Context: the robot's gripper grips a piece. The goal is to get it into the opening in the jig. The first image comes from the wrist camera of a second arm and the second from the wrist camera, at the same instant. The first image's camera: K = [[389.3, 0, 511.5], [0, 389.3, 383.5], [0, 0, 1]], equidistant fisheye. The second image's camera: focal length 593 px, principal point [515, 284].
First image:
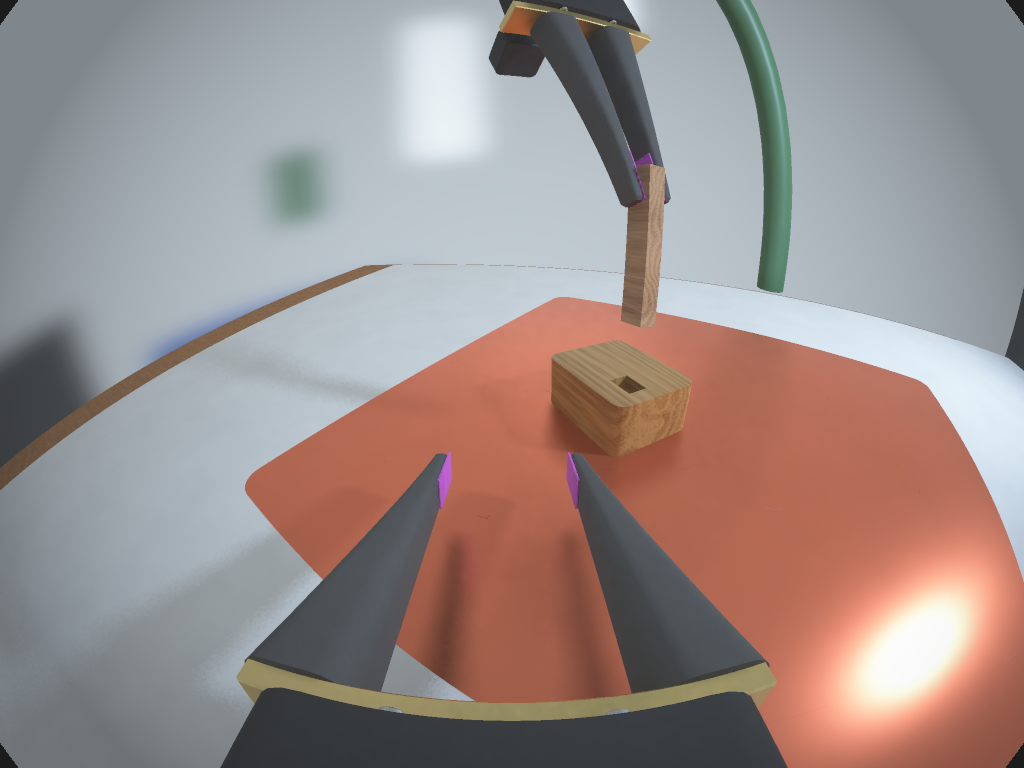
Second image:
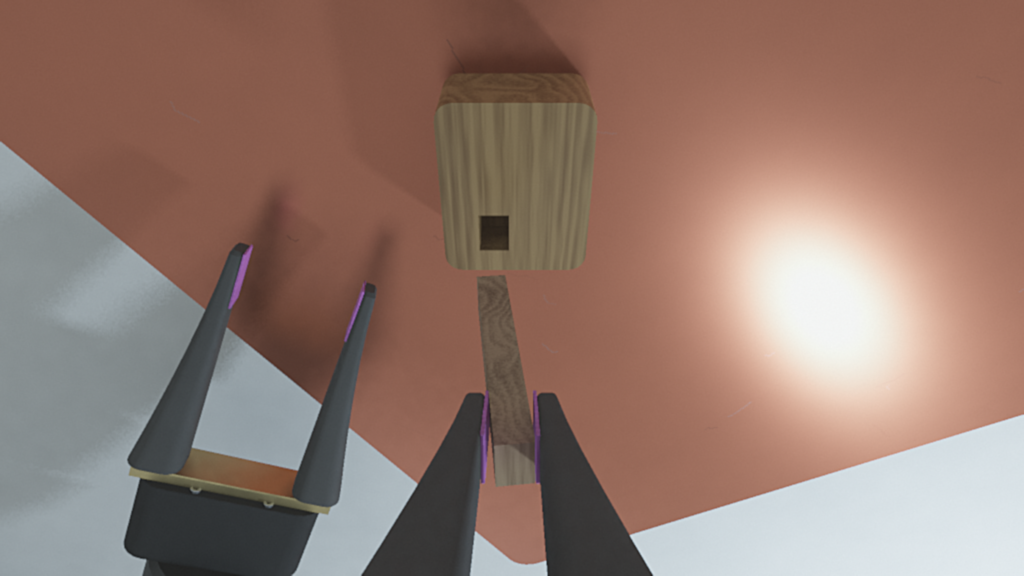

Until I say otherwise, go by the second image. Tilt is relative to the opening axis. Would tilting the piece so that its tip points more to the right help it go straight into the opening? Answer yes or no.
yes
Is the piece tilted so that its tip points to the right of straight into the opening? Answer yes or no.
no
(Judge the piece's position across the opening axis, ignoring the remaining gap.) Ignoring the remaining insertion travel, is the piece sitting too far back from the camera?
Yes.
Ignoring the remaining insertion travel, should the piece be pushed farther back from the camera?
No.
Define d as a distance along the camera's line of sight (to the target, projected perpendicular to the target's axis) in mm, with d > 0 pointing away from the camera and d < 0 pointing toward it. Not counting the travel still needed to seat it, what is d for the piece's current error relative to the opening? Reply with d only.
2.5
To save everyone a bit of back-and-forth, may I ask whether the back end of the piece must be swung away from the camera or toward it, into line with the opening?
Away
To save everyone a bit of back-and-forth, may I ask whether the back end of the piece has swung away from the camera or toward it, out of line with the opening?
Toward
